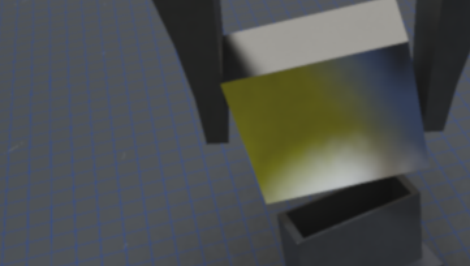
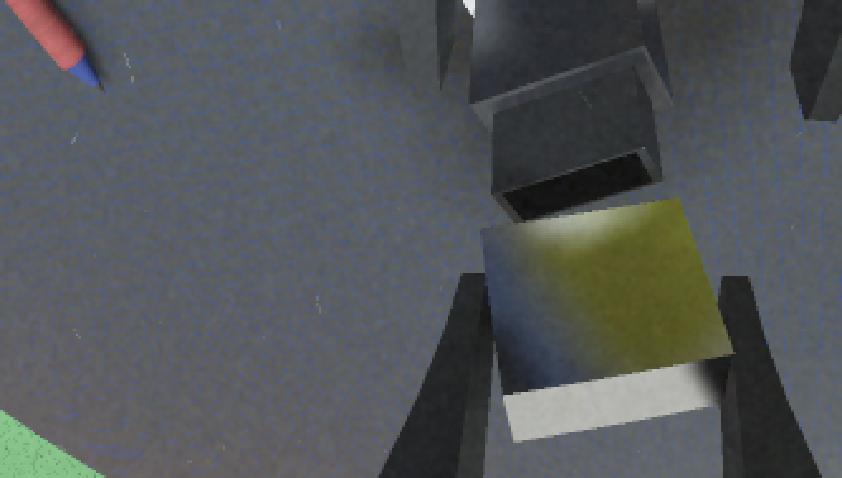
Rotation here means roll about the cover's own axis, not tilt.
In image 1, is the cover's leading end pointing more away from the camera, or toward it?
away
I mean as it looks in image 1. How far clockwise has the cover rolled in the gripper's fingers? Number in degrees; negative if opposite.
-1
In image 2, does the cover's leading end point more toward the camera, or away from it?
away
